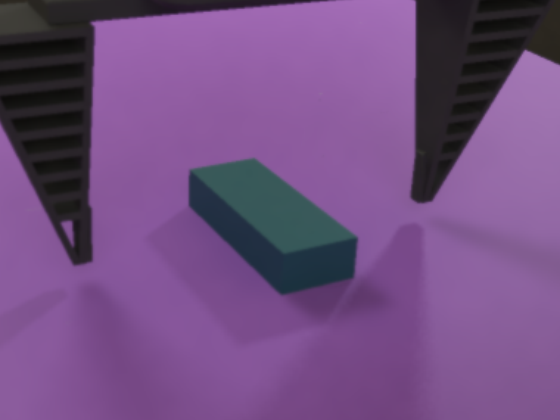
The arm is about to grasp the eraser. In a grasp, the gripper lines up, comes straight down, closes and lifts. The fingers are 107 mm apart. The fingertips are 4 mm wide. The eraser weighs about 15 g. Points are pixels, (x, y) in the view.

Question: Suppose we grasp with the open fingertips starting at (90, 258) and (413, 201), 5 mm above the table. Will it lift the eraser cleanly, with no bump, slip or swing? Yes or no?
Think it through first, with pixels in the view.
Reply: Way in: clear.
The fingers overlap it by 8 mm from their tips.
Width at the pads: 23 mm
Once gripped, the pads press on it head-on.
Weight: about 15 g
Center of mass: (266, 220), 2 mm horizontally from the middle of where it's gripped
The pads can hold that.
Answer: Yes
